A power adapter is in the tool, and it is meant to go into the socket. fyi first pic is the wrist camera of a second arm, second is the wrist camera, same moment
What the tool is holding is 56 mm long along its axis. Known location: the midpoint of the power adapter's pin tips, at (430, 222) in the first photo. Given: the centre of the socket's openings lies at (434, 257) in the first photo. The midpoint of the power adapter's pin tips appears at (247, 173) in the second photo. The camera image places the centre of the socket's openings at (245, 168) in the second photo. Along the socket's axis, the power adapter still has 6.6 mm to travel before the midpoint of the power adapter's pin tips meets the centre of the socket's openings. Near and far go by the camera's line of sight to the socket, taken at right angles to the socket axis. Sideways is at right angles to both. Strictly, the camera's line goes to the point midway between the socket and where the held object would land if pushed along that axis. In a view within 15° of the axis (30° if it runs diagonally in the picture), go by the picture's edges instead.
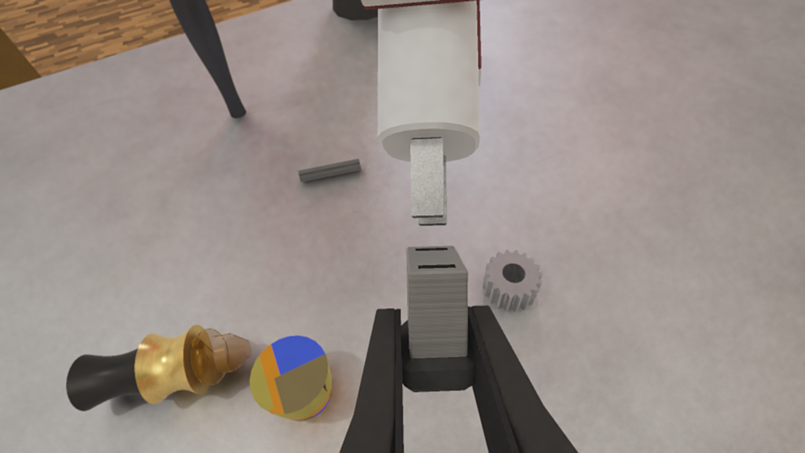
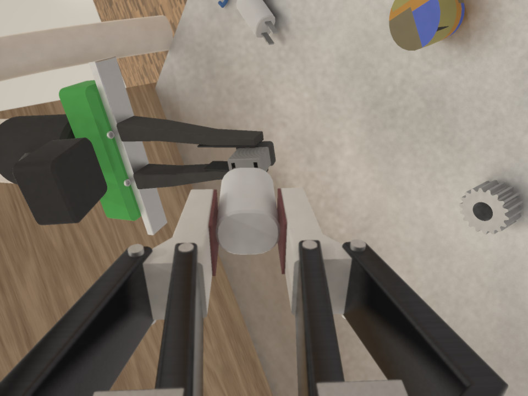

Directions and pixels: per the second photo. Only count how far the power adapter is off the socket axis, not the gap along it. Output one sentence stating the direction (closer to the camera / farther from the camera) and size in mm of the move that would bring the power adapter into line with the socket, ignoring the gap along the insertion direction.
Move it 2.6 mm farther from the camera.
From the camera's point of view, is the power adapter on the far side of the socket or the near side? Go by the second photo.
The near side
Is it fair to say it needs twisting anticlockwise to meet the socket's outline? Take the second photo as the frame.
Yes
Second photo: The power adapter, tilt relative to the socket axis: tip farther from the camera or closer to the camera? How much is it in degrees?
11° farther
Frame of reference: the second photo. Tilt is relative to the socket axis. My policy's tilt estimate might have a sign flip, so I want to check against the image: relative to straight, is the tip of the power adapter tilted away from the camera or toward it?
The tip is tilted away from the camera.
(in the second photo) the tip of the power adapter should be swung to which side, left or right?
right
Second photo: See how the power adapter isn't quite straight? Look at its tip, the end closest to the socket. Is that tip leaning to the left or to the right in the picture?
Left
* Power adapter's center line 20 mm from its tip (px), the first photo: (429, 128)
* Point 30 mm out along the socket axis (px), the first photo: (432, 102)
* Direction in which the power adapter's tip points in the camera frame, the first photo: [0.00, 0.99, -0.12]
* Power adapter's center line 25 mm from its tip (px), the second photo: (247, 195)
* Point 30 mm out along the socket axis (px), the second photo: (225, 195)
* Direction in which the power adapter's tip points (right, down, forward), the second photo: [-0.05, -0.48, 0.88]
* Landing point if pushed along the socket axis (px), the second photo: (250, 167)
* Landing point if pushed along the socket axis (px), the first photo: (430, 252)
